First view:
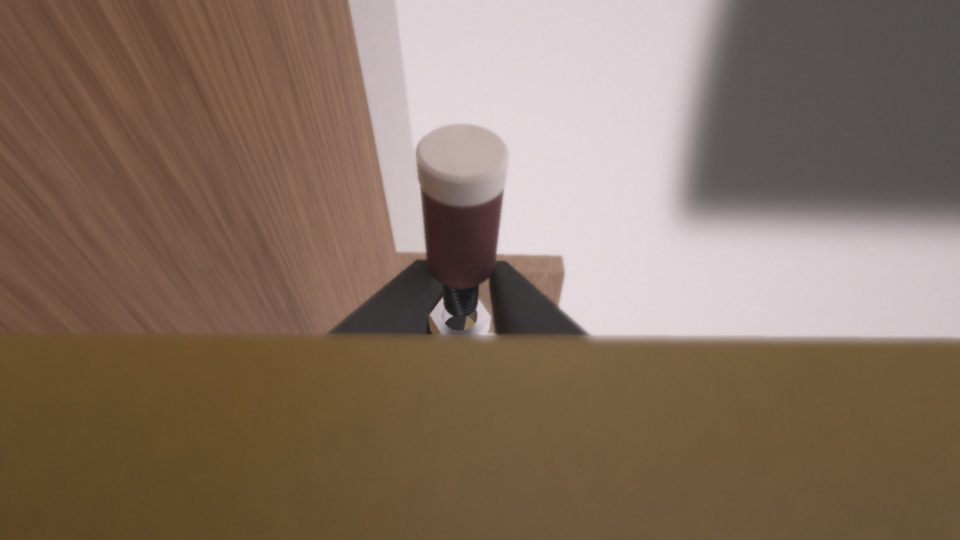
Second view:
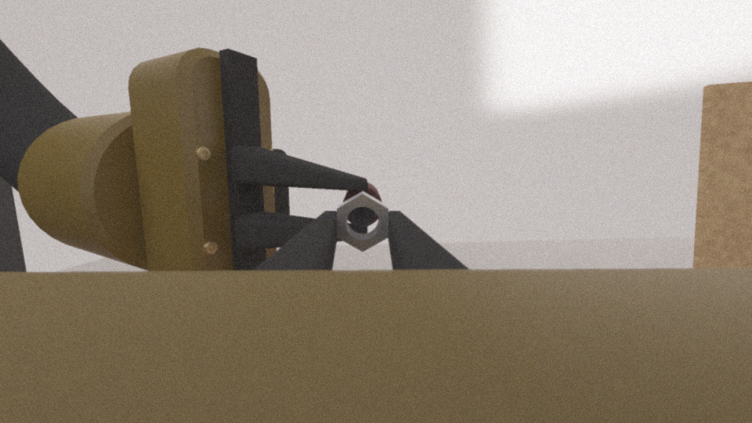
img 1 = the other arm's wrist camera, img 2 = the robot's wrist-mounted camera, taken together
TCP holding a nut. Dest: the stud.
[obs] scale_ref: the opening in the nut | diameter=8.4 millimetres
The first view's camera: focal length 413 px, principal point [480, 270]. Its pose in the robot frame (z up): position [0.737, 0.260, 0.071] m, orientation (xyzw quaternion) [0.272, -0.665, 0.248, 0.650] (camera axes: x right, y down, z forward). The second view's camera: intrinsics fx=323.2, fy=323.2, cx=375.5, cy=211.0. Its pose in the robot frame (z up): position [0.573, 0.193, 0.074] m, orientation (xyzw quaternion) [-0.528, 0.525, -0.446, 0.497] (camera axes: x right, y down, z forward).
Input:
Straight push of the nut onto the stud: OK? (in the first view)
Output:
Yes. It's lined up and straight, so guide it straight on.
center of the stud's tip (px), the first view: [460, 303]
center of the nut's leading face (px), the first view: [459, 315]
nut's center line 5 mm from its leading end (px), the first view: [459, 325]
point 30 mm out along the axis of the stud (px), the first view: [460, 361]
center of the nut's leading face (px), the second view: [362, 218]
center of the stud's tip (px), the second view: [362, 214]
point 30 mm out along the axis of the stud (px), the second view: [362, 241]
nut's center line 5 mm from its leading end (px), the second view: [362, 222]
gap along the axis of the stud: 5 mm
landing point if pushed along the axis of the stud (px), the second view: [362, 215]
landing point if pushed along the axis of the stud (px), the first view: [460, 303]
